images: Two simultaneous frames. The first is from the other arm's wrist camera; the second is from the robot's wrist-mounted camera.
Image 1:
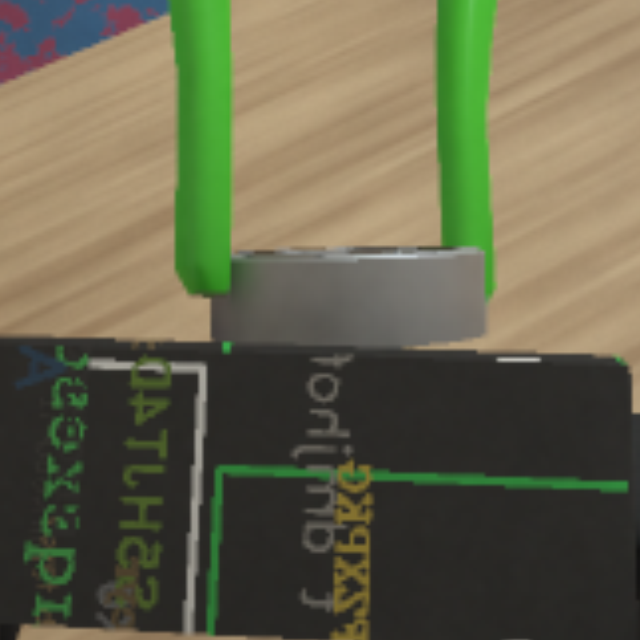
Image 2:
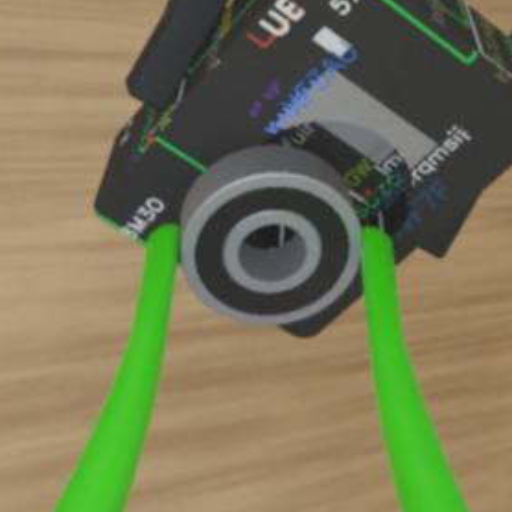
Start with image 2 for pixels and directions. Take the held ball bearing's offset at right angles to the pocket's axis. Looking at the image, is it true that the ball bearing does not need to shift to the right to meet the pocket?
No
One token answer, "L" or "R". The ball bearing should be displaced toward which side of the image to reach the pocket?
R
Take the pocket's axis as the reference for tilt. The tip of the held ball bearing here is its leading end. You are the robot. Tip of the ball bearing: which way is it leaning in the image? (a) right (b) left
b
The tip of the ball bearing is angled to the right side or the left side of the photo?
It is angled to the left side.
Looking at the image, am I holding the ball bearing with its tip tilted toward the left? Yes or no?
Yes
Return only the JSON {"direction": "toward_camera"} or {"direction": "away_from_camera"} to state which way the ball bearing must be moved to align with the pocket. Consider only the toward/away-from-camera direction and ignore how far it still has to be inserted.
{"direction": "toward_camera"}
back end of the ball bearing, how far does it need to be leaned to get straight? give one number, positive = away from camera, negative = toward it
+5°
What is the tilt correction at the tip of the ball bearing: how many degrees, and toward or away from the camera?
5° toward the camera
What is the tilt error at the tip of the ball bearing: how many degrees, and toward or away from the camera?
5° away from the camera
